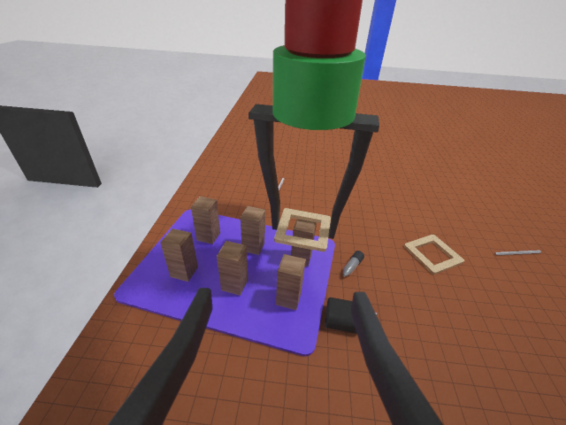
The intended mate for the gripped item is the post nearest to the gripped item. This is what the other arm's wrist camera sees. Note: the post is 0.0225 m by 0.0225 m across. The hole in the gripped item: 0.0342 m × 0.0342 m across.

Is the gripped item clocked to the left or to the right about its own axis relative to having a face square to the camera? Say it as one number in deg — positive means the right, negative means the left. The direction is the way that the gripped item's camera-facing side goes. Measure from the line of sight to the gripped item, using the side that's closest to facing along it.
-3

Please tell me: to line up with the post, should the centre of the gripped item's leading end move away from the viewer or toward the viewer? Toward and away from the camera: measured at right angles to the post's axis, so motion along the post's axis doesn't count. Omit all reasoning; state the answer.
away

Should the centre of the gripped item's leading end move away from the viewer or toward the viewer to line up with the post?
away

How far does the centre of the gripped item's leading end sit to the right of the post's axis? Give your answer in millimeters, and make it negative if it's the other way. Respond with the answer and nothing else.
-1.2

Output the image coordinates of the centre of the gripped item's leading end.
(303, 230)

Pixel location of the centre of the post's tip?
(305, 223)

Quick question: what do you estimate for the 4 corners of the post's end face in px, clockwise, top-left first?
(299, 216), (315, 219), (312, 230), (295, 226)

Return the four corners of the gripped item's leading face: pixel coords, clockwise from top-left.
(284, 211), (330, 219), (325, 252), (273, 242)

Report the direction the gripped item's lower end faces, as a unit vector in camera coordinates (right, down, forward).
[-0.07, 0.78, 0.62]

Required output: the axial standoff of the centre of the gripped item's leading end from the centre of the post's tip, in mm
2.7

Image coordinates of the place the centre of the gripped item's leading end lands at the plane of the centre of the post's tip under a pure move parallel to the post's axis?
(303, 232)
